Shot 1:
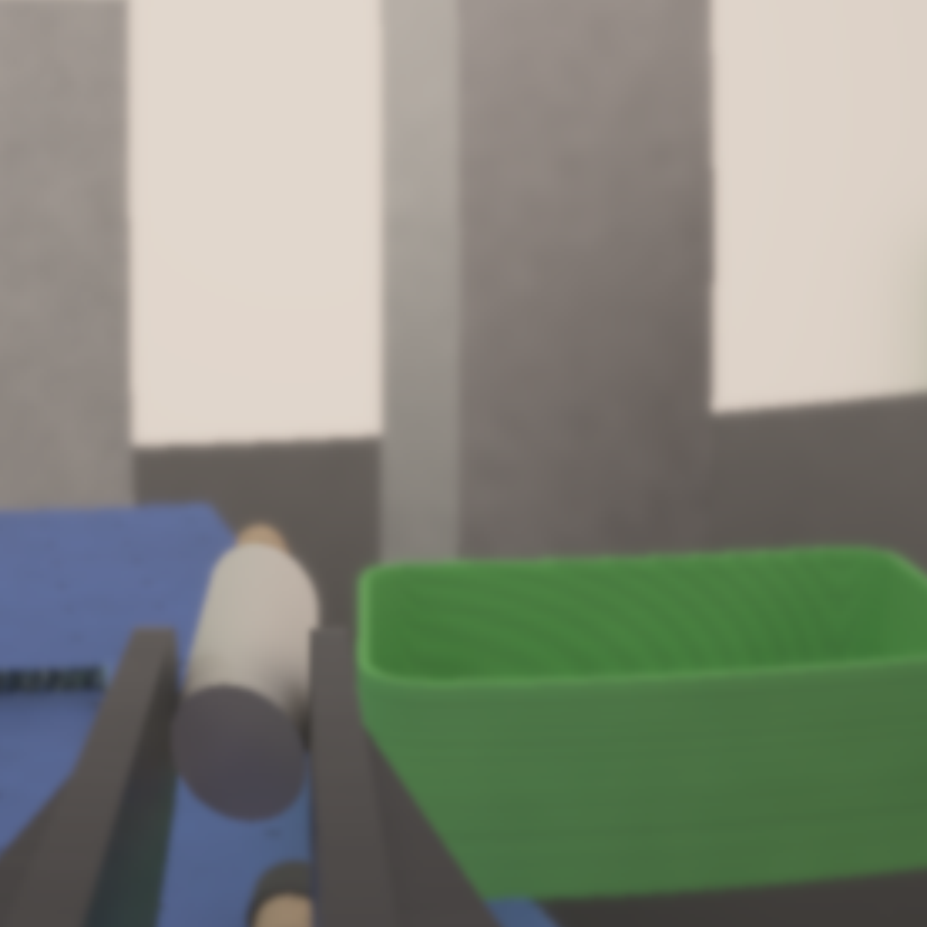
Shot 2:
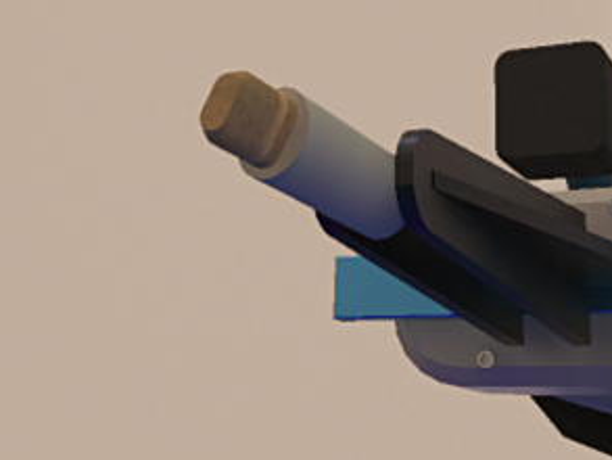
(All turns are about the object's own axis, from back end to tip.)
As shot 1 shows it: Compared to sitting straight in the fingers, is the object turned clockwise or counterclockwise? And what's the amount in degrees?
24° counterclockwise

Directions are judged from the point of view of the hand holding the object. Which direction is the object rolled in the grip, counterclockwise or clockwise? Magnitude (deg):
24° counterclockwise

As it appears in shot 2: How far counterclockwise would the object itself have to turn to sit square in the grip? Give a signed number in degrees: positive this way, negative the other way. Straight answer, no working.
24

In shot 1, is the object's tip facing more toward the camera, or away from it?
away

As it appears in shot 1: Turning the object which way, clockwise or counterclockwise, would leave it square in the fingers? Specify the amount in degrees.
24° clockwise

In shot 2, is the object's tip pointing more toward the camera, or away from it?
toward
